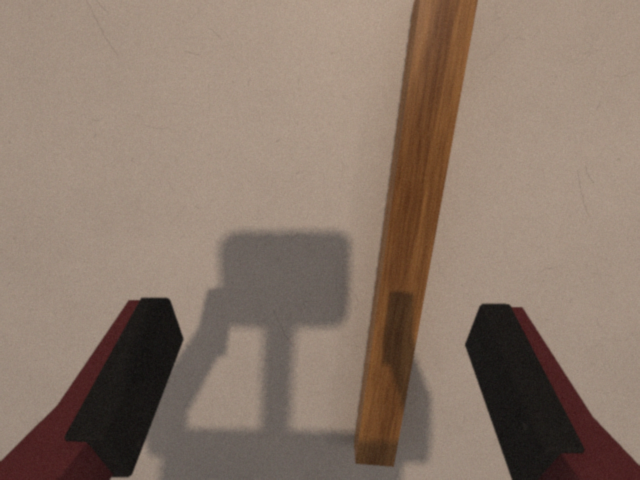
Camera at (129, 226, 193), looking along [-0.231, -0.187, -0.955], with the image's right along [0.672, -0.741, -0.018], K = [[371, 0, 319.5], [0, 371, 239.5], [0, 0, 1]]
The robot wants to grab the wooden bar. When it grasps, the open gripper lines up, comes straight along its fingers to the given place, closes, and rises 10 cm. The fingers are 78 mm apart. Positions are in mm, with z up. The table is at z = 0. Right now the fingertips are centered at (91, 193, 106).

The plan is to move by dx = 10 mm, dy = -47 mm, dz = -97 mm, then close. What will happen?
It's held firmly, and lifts cleanly.

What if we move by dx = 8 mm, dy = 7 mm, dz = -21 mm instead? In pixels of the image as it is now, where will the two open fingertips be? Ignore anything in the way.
(201, 256) and (452, 260)

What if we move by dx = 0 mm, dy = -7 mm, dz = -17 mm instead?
(216, 304) and (464, 309)

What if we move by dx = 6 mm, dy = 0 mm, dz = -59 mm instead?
(240, 239) and (428, 242)

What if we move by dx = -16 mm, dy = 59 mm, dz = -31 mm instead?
(38, 193) and (276, 196)
